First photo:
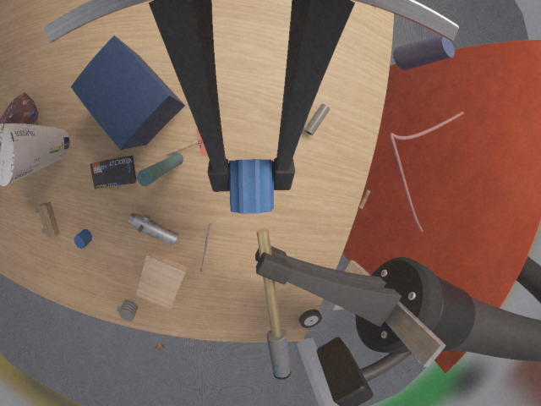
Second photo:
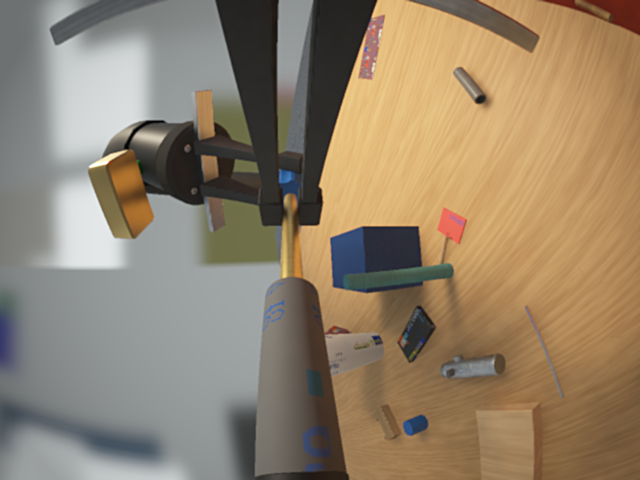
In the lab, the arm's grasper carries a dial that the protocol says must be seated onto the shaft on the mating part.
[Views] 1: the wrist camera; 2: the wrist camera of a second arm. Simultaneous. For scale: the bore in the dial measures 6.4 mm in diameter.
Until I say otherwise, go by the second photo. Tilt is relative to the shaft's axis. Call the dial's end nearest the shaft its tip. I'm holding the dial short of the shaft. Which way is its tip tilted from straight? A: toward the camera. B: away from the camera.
B
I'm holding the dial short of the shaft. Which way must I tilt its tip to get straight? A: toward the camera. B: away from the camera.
A
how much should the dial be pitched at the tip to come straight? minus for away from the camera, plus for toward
+6°
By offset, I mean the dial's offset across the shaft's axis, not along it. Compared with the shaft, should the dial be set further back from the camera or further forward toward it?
Further forward
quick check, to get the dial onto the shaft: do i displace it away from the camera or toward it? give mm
toward the camera, 3.8 mm
